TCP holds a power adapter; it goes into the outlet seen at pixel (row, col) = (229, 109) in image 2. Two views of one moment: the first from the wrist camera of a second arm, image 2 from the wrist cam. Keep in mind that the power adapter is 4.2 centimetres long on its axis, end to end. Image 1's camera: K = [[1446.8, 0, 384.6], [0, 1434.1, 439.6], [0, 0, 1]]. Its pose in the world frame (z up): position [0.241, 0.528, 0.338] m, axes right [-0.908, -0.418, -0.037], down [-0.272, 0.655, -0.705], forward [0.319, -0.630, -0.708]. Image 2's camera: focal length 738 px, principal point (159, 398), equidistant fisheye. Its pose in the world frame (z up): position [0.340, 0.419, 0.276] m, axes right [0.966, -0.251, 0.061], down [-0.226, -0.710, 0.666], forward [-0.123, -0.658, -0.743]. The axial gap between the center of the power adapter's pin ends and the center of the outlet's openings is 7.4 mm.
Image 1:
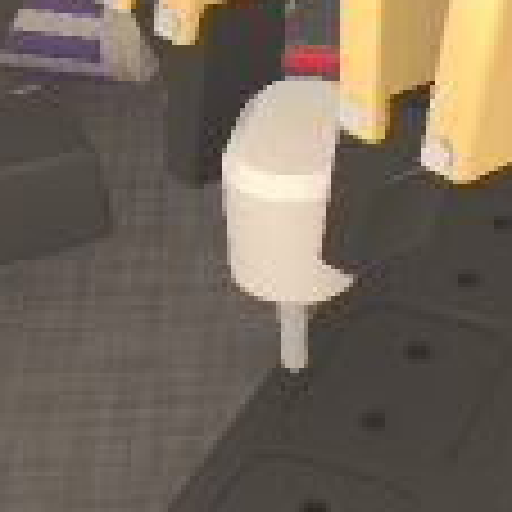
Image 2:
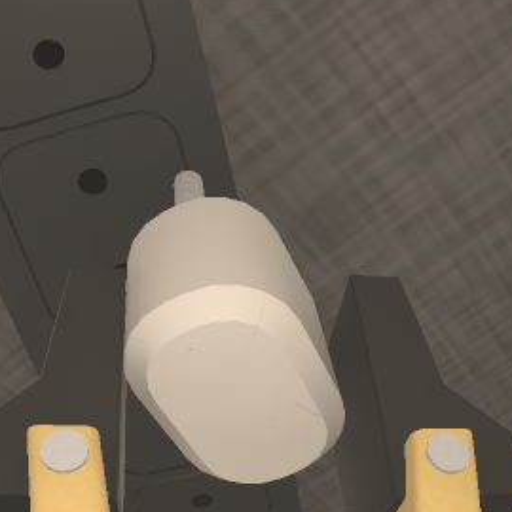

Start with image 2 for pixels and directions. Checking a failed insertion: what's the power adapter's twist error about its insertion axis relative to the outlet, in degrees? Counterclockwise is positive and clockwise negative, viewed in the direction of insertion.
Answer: 15°
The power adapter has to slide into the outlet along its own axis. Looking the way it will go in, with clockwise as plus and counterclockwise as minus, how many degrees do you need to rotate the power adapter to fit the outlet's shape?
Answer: +15°
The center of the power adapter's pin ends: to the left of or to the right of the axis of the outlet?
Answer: Right
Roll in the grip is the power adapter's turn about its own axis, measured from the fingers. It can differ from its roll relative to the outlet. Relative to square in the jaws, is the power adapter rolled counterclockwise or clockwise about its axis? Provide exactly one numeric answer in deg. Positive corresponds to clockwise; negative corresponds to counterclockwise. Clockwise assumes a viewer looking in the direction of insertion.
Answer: -31
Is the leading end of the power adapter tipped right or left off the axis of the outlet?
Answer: Right
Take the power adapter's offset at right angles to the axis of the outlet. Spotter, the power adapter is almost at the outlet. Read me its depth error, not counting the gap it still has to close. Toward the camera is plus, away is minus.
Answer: +1.8 mm
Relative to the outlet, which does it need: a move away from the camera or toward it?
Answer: away
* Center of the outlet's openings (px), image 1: (397, 385)
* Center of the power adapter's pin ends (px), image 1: (305, 327)
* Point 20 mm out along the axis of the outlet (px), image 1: (393, 298)
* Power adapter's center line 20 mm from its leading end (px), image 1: (302, 238)
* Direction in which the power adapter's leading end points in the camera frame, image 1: [-0.01, 0.69, 0.73]
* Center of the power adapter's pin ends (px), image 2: (216, 228)
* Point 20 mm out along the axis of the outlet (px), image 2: (110, 294)
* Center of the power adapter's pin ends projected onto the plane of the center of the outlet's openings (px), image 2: (211, 207)
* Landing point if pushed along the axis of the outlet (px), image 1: (309, 358)
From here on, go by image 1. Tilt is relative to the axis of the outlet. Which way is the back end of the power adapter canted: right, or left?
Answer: It's canted right.
